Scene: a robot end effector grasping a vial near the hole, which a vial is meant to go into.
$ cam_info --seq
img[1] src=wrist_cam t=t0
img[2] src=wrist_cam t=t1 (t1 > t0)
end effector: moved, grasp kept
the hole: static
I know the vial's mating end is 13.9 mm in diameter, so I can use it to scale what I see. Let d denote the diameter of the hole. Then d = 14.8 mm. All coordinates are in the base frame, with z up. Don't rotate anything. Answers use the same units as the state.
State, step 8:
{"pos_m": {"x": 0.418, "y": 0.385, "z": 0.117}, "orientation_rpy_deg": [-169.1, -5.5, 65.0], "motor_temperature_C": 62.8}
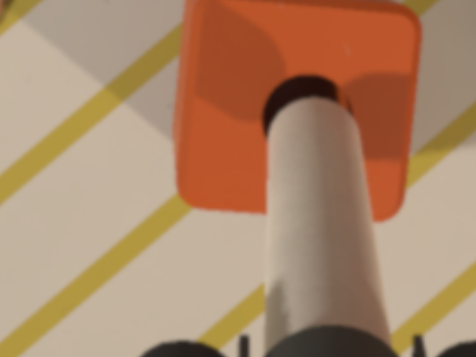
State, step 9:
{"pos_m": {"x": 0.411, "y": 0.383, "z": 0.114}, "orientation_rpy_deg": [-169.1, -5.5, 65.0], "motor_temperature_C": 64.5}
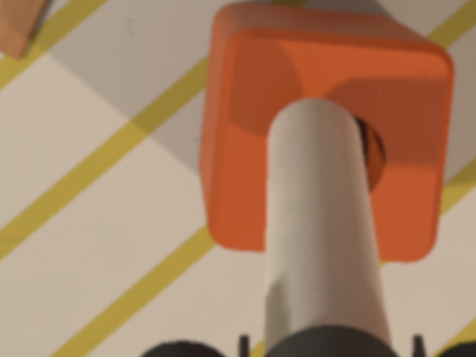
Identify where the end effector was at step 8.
{"x": 0.418, "y": 0.385, "z": 0.117}
